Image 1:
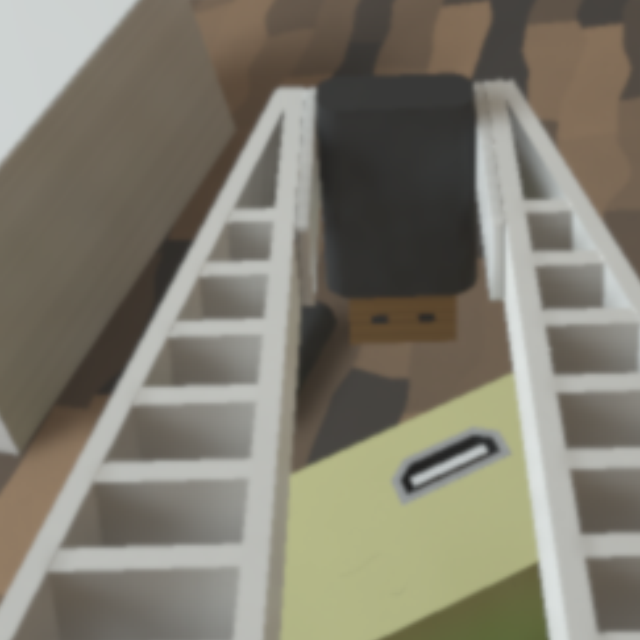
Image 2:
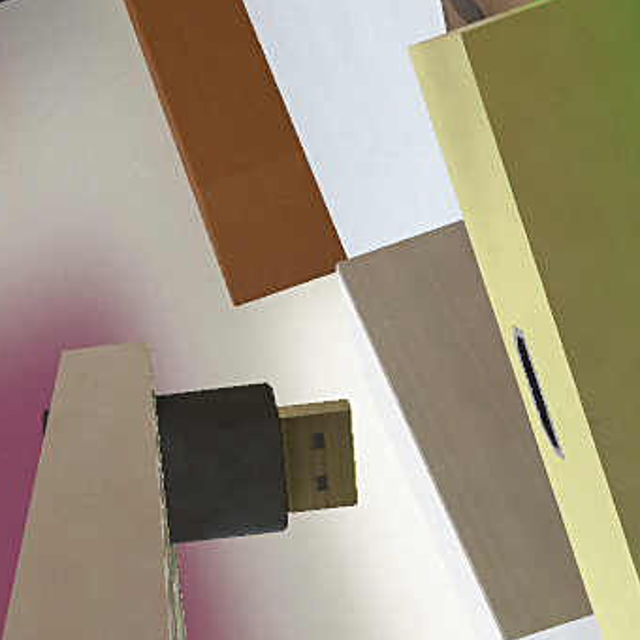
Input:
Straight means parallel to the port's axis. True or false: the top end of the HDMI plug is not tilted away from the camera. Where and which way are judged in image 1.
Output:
False

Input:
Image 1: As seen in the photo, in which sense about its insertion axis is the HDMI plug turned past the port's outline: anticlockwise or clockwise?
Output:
clockwise

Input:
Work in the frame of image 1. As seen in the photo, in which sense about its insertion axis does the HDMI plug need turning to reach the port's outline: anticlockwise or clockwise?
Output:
anticlockwise

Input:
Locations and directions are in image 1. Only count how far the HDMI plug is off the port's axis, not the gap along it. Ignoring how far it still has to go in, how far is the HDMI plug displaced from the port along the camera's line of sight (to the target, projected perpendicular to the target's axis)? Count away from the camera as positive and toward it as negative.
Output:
+3 mm

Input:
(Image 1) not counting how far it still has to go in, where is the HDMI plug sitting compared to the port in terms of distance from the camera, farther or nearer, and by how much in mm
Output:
farther, 3 mm

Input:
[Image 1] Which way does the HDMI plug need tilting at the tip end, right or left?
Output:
Right
